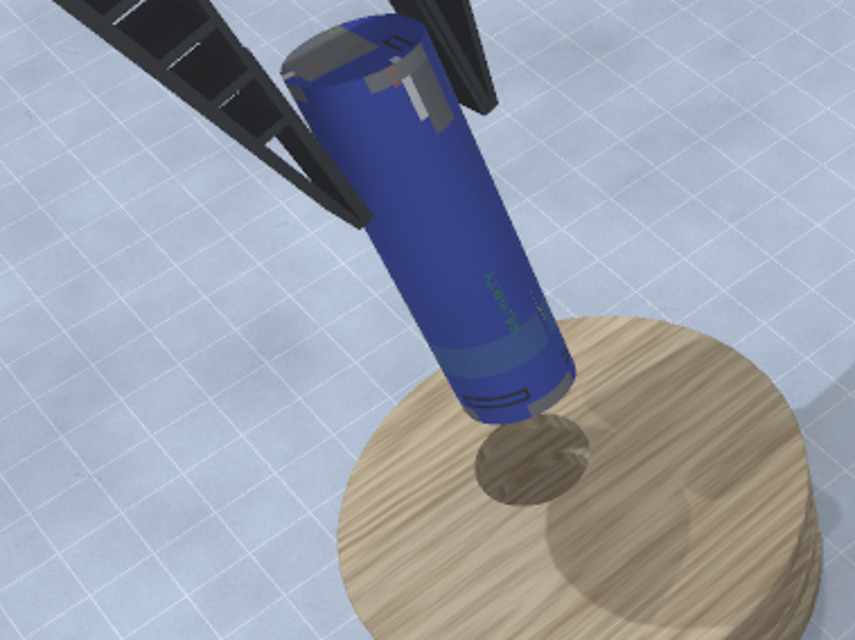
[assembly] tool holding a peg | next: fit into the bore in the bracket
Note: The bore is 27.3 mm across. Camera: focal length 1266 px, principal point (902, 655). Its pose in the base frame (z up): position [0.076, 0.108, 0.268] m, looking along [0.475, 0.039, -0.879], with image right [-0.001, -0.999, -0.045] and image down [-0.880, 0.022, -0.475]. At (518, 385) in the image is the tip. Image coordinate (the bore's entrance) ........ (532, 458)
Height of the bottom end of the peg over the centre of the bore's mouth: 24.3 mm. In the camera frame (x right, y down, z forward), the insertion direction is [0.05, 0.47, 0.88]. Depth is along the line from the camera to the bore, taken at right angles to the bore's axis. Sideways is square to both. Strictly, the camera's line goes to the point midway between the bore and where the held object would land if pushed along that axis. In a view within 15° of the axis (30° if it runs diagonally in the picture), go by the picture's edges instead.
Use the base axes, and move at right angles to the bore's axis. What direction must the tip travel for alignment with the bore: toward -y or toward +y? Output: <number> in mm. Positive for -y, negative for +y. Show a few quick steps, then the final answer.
Move to the right ≈ -4.4 mm, along [0.46, -0.89, 0.00]
Move away from the viewer ≈ 0.7 mm, along [0.89, 0.46, 0.00]
y: -4.4 × -0.89 + 0.7 × 0.46 = 4.2 mm
Answer: -4.2
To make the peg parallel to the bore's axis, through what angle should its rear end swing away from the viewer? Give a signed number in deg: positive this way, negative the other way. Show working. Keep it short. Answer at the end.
If it were straight, the peg would be seen about 44° from end-on
It's seen about 57° from end-on
Its rear end leans 57 - 44 = 13° away from the viewer, so its tip points toward the viewer
Answer: -13
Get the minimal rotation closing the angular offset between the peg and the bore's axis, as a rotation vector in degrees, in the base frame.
[6, -11, 0]
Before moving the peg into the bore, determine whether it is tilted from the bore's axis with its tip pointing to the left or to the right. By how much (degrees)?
Right, 1°
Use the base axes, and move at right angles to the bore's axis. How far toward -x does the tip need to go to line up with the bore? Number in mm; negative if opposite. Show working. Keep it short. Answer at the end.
Move to the right ≈ -4.4 mm, along [0.46, -0.89, 0.00]
Move away from the viewer ≈ 0.7 mm, along [0.89, 0.46, 0.00]
x: -4.4 × 0.46 + 0.7 × 0.89 = -1.4 mm
Answer: 1.4
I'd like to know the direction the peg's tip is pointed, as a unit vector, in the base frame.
[-0.18, -0.11, -0.98]
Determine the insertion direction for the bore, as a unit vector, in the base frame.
[0.00, 0.00, -1.00]
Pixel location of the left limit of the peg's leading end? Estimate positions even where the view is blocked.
(463, 408)
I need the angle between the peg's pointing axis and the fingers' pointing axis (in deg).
12°
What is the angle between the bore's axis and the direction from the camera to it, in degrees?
41°
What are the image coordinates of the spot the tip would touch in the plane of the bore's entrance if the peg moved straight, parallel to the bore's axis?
(550, 453)
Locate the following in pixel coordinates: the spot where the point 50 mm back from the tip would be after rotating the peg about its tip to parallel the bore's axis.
(434, 205)
